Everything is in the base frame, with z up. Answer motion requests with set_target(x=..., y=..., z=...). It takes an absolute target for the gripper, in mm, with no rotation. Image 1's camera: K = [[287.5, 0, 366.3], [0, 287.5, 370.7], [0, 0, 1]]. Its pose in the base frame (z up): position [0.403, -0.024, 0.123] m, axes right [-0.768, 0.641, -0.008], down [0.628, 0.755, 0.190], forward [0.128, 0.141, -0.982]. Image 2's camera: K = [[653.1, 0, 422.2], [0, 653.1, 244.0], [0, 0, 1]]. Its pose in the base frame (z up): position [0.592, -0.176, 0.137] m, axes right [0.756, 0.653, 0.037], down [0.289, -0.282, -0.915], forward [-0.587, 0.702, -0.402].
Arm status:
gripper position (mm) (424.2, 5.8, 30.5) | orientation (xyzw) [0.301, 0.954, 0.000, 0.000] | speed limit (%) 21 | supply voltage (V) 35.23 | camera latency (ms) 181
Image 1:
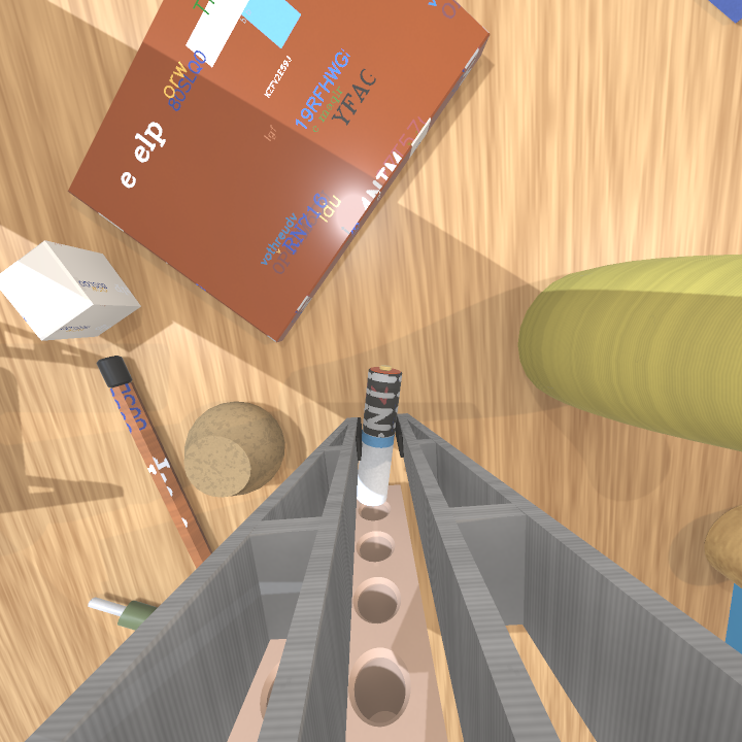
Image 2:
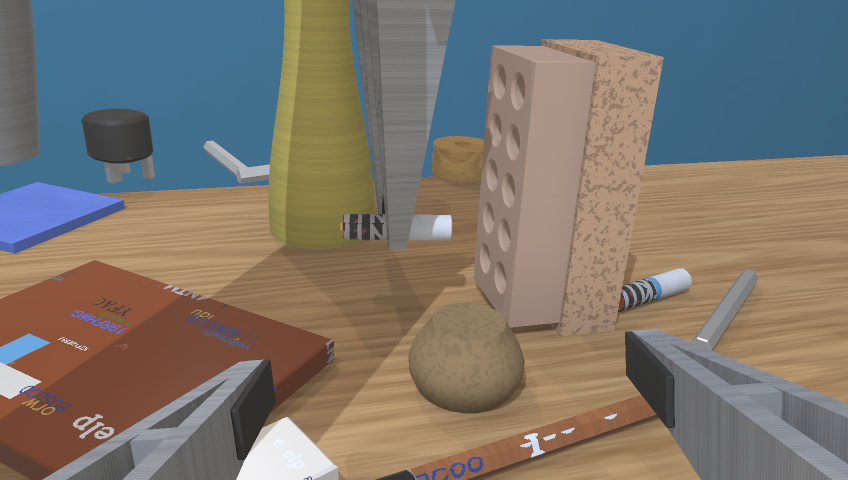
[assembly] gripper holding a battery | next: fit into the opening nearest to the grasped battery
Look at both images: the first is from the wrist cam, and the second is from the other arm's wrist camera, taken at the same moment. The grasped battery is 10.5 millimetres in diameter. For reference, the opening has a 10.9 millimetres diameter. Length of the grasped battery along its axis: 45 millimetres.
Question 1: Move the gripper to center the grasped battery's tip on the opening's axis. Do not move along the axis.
set_target(x=424.1, y=5.9, z=33.8)
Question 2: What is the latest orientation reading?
[0.301, 0.954, 0.000, 0.000]
